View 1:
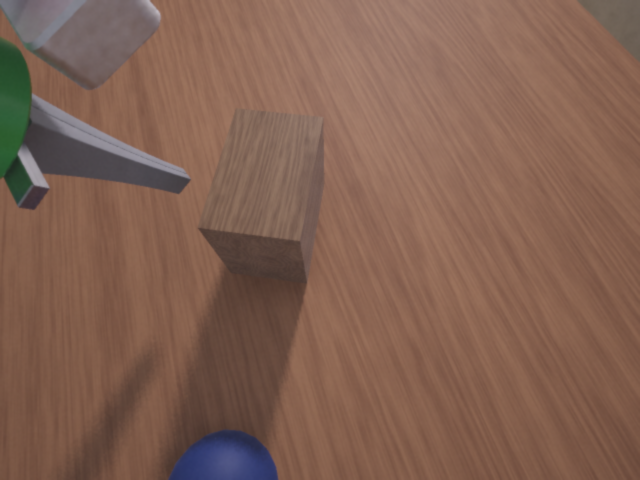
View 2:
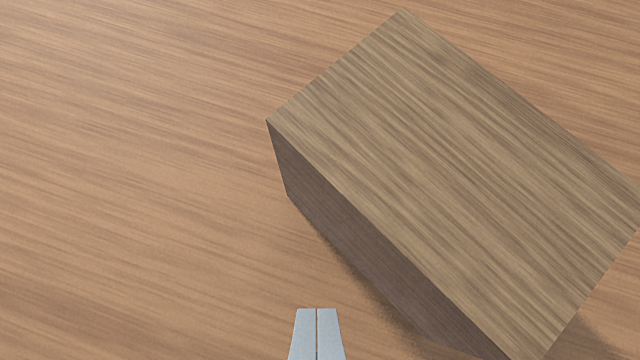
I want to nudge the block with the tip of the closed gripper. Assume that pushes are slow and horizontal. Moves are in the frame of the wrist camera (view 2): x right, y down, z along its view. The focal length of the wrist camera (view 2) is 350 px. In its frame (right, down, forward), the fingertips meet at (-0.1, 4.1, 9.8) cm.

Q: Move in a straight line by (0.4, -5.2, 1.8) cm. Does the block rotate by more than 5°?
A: Yes

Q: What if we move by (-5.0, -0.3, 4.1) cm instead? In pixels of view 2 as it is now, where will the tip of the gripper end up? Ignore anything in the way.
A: (192, 277)

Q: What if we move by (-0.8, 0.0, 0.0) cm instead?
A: (288, 327)

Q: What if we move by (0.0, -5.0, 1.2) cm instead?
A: (317, 152)

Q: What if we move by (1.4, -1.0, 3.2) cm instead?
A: (354, 265)

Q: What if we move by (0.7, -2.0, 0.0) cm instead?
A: (341, 254)

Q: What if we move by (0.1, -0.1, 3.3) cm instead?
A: (319, 289)
